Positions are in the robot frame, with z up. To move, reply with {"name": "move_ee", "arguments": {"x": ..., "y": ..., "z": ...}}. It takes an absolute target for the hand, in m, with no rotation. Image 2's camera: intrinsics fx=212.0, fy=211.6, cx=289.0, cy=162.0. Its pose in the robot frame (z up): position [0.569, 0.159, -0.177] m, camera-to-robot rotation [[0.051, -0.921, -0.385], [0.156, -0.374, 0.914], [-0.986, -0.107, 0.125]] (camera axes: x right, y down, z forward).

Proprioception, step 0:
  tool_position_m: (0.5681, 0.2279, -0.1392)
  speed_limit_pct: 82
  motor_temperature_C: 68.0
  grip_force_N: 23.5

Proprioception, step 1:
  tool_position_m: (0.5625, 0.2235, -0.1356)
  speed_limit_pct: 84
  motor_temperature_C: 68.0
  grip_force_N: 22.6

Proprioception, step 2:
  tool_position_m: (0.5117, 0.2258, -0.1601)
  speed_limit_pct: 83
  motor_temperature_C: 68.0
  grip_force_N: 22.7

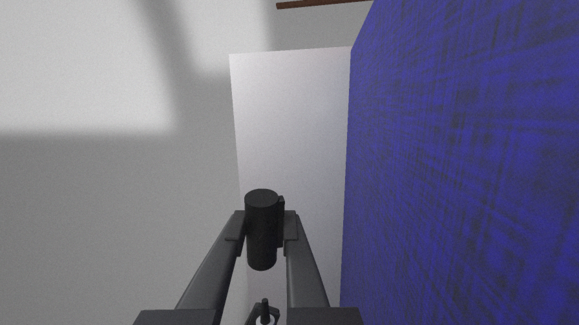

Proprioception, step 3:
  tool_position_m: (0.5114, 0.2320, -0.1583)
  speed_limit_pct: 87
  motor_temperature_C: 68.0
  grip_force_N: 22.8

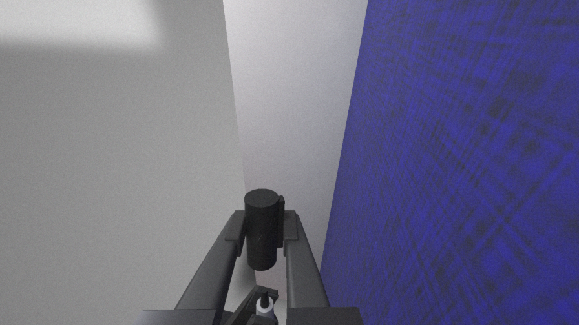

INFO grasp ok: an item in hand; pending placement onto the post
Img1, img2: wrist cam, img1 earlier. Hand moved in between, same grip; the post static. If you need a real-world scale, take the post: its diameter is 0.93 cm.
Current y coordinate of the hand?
0.2320
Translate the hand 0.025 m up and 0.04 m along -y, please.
{"name": "move_ee", "arguments": {"x": 0.5114, "y": 0.1920, "z": -0.1333}}
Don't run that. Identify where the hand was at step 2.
(0.5117, 0.2258, -0.1601)
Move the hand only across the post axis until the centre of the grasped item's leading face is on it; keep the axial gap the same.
{"name": "move_ee", "arguments": {"x": 0.5114, "y": 0.2310, "z": -0.1594}}
